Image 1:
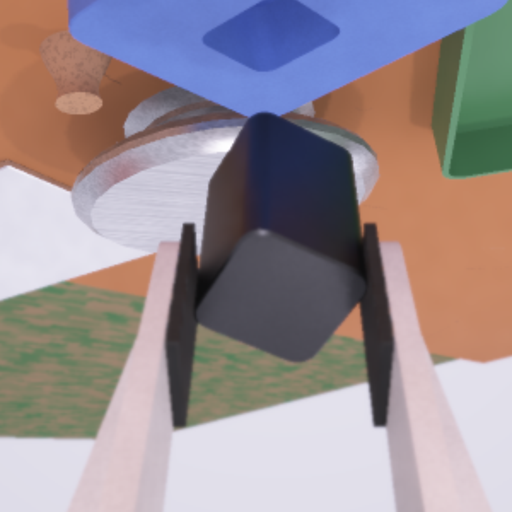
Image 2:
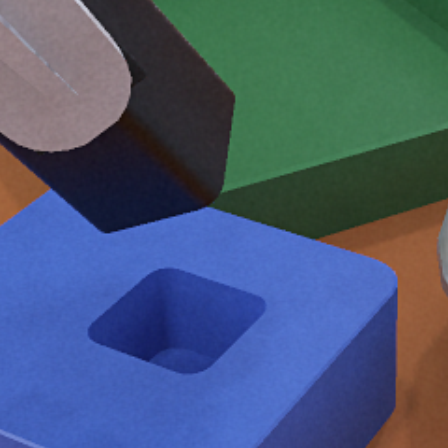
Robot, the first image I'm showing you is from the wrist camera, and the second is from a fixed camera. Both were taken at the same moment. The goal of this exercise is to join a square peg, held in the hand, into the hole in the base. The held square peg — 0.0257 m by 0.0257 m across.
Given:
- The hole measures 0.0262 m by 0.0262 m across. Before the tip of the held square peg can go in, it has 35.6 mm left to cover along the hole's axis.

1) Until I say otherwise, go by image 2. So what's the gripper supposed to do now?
Tilt the square peg's back end 30 degrees right and 16 degrees away from the camera, pivoting on its leading end. Roll it 20 degrees clockwise, as seen from its back end. Move the square peg 3 mm away from the camera. Then push it straight in.
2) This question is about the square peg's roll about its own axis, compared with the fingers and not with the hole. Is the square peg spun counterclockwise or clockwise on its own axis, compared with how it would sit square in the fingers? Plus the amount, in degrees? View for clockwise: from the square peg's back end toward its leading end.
29 degrees clockwise
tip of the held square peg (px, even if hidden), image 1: (279, 173)
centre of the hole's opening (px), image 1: (271, 36)
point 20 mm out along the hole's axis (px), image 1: (282, 109)
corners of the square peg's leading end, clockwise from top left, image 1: (257, 107), (356, 155), (300, 233), (205, 190)
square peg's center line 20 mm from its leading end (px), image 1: (279, 228)
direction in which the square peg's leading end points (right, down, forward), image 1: [0.00, -0.53, 0.84]
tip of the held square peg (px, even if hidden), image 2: (166, 161)
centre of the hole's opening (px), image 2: (178, 318)
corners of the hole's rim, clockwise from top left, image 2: (77, 336), (161, 263), (275, 301), (197, 380)
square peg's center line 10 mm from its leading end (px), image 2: (133, 127)
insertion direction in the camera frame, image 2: [-0.02, 0.83, 0.56]
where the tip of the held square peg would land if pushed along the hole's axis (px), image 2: (181, 326)
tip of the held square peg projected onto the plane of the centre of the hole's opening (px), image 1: (260, 36)
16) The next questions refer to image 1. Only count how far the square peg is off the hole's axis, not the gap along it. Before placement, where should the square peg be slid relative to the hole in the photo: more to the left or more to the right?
It should be slid more to the right.
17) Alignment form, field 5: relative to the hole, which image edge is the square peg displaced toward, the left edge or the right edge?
Left edge
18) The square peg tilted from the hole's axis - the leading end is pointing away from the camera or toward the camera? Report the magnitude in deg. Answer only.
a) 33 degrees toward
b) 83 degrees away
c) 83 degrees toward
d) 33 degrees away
d
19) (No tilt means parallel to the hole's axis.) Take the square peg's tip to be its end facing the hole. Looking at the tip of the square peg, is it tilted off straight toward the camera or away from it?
Away
